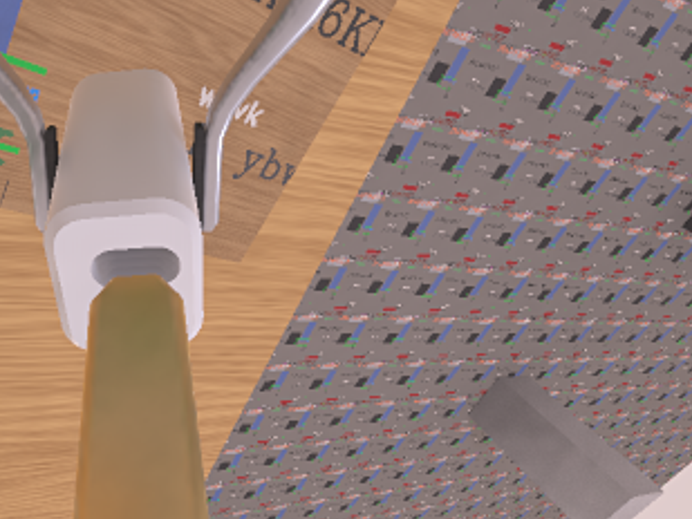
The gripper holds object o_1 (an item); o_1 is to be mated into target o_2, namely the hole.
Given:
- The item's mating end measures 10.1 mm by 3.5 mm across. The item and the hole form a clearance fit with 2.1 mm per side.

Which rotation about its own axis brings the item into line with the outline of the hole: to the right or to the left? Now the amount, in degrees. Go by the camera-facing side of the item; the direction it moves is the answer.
0°
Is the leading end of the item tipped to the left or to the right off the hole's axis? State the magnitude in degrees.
0°
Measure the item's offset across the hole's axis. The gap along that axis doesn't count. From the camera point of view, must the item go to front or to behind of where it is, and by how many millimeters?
To behind, 15.4 mm
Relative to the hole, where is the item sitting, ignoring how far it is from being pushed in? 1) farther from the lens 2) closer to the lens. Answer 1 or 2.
2
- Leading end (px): (135, 282)
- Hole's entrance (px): (135, 268)
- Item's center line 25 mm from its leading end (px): (139, 479)
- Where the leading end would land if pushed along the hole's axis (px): (134, 182)
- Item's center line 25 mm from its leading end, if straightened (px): (139, 479)
